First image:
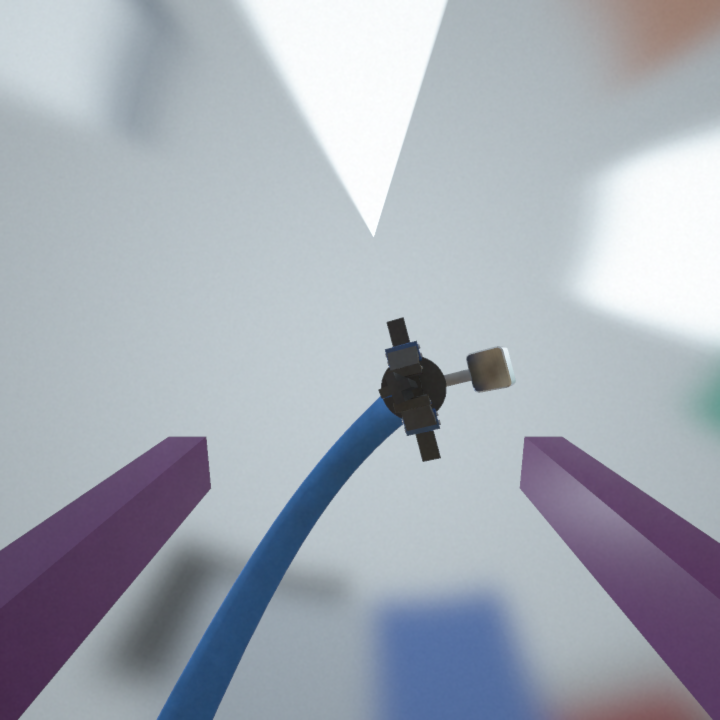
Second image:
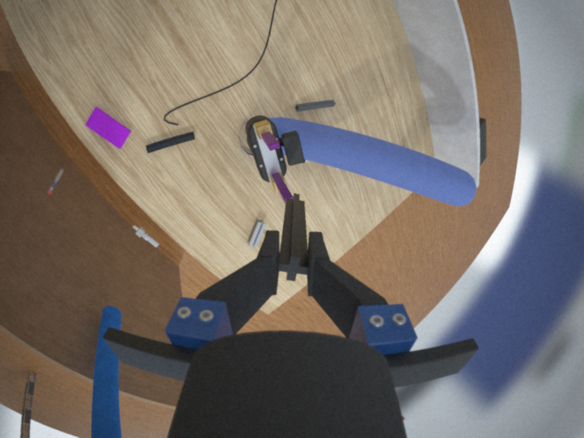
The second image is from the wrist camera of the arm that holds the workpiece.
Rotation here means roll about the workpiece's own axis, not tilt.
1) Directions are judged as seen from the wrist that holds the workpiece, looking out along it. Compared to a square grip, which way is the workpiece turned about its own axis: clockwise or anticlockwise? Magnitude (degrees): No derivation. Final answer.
Clockwise, 8°
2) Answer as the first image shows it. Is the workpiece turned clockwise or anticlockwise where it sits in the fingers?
Anticlockwise
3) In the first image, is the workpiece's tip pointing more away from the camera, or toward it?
Toward
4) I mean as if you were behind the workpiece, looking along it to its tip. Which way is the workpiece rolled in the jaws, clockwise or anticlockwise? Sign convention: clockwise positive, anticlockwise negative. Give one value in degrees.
+8
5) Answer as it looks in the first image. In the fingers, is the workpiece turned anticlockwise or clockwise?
Anticlockwise
